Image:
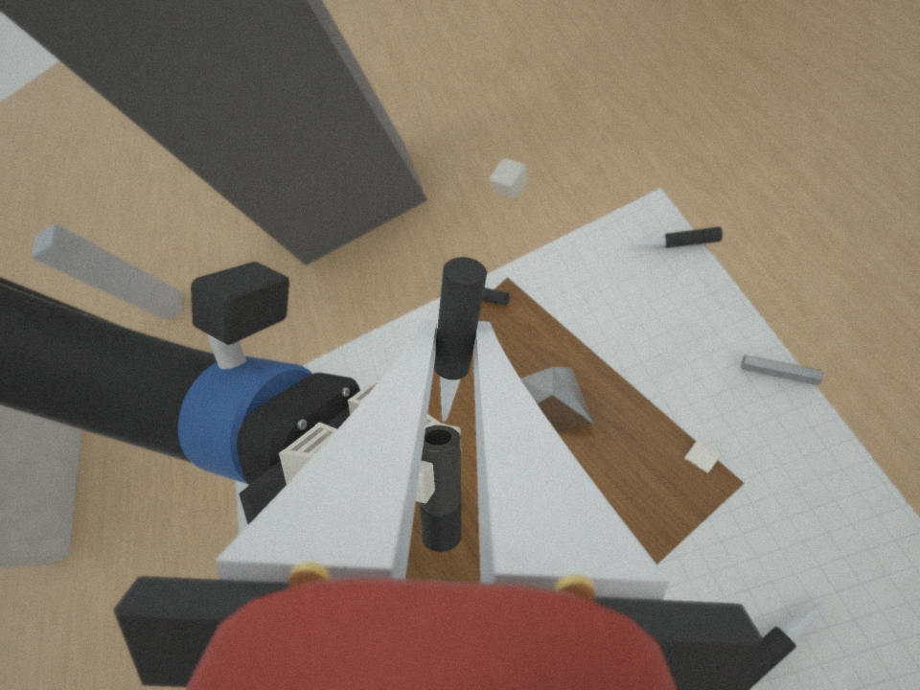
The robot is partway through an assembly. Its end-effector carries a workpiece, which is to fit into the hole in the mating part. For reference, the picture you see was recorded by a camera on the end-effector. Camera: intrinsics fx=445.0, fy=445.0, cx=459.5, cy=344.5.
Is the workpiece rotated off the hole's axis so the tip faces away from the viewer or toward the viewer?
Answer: Away

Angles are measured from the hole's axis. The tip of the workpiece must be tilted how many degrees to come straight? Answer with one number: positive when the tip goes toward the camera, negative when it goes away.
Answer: +21.9°

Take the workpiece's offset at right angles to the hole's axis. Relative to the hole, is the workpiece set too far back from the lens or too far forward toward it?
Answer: Too far back from the lens, 3.8 mm.

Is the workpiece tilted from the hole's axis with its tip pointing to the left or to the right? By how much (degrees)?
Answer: Left, 5.5 degrees

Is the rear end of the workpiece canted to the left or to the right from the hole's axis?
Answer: Right

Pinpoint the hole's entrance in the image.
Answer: (438, 437)

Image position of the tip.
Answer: (444, 419)

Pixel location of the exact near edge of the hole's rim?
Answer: (438, 445)

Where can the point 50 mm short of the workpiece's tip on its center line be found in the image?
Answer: (455, 341)

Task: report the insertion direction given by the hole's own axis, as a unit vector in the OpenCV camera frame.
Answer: [0.01, 0.92, 0.39]

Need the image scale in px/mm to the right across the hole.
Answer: 2.2

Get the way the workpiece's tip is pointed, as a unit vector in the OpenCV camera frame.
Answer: [-0.11, 0.71, 0.70]

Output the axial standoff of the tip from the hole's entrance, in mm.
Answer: 6.8 mm

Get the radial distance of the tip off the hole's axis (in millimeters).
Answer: 4.9 mm
